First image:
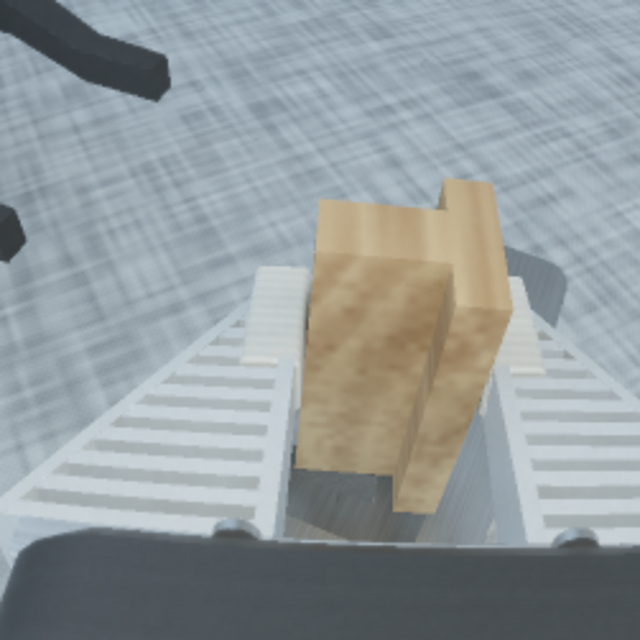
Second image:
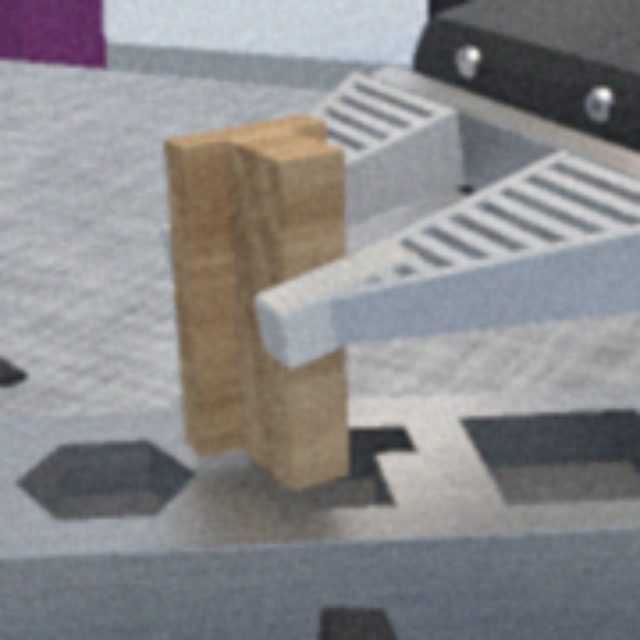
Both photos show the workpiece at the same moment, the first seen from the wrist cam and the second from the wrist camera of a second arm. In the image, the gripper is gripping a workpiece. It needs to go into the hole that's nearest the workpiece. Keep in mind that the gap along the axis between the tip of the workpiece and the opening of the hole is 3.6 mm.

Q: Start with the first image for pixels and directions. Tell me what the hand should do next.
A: Twist the workpiece 21.2° clockwise, as seen from its back end. Shift the workpiece 2.0 mm left and 9.8 mm closer to the camera. Then push it straight in.
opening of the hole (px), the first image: x=346, y=501
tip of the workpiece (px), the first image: x=365, y=449
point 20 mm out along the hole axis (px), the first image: x=353, y=446
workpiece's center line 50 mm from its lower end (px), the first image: x=406, y=259
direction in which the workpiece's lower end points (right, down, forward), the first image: [-0.07, 0.67, 0.74]
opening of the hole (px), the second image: x=339, y=466
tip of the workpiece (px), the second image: x=282, y=452
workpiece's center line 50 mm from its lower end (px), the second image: x=272, y=171
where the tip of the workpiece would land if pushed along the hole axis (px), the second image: x=282, y=470
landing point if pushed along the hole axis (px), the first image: x=363, y=458

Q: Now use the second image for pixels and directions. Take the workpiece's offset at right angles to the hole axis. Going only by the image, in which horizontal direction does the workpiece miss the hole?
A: Leftward

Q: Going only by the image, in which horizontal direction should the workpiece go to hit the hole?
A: Rightward

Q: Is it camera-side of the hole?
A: Yes.

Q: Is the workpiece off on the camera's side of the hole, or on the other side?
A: the camera's side
